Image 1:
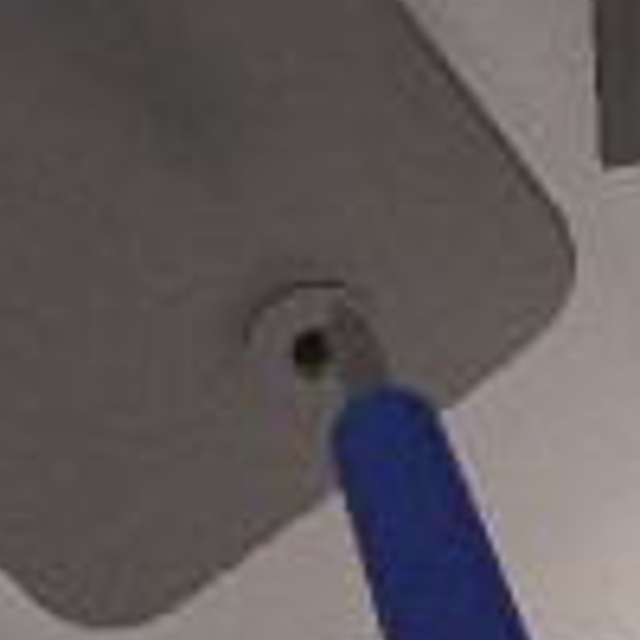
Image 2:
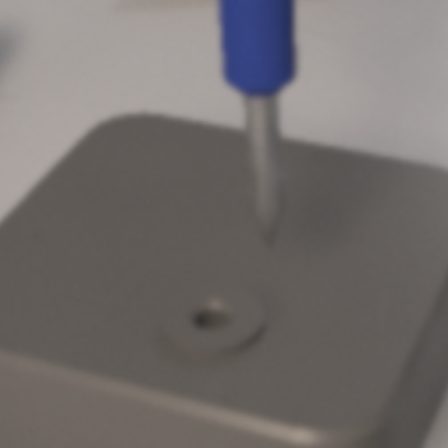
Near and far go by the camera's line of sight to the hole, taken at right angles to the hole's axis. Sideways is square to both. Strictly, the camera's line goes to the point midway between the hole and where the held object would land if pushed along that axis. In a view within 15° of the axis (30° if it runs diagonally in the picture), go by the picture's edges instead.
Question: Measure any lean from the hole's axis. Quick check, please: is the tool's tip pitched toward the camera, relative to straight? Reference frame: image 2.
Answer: Yes

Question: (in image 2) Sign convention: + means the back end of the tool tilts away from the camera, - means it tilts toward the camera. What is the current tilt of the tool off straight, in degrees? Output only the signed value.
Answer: +2.8

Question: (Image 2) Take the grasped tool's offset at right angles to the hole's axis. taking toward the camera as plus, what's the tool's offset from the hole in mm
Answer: -4.5 mm

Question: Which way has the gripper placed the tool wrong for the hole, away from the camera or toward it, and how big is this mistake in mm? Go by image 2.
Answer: Away from the camera, 4.5 mm.

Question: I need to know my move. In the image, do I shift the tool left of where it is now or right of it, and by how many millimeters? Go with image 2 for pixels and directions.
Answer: Left of it, 9.2 mm
